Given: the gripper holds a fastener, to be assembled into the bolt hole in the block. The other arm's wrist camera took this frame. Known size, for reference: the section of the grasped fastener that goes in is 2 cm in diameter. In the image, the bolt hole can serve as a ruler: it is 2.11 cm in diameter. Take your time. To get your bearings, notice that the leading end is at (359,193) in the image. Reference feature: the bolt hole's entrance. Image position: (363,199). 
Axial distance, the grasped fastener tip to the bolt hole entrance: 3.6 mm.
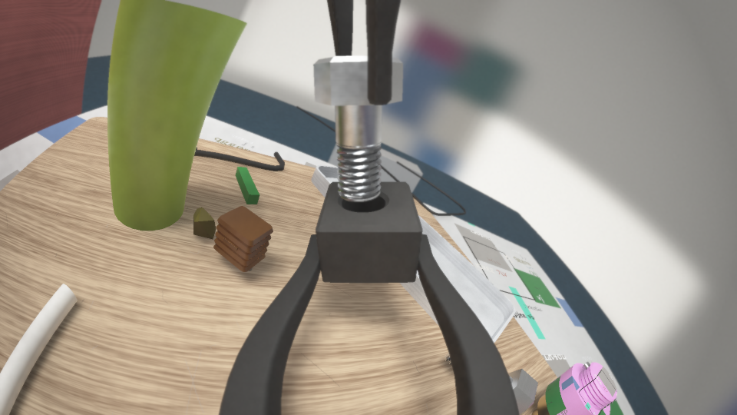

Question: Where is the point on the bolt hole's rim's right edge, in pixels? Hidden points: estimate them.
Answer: (385,199)
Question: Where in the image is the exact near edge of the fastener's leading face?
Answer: (359,202)
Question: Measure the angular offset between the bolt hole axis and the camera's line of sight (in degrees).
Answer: 62
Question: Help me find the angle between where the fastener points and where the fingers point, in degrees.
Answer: 0
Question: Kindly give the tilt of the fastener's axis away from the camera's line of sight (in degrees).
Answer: 64
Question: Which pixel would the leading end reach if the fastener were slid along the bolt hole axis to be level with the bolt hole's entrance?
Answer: (359,200)
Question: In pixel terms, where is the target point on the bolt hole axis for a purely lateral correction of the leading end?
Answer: (363,192)
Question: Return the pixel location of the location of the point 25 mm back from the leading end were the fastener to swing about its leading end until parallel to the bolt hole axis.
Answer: (358,141)
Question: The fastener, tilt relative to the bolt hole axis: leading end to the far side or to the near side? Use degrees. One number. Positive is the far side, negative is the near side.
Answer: 0
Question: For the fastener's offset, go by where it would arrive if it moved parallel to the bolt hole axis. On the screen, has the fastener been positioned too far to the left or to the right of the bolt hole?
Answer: It has been positioned too far to the left.
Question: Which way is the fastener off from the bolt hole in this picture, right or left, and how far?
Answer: Left, 1.8 mm
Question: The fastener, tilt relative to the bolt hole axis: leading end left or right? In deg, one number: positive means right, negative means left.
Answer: 0
